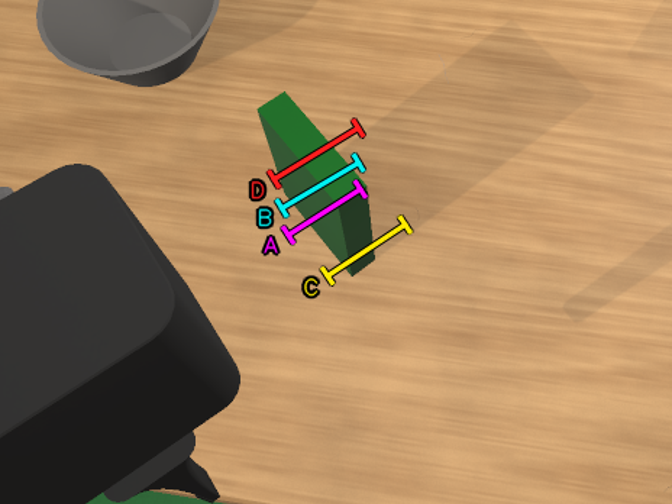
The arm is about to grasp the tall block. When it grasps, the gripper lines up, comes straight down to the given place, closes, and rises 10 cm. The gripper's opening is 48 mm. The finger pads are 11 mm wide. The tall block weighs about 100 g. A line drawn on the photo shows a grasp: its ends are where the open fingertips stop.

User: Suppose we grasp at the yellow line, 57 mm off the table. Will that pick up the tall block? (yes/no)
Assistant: no
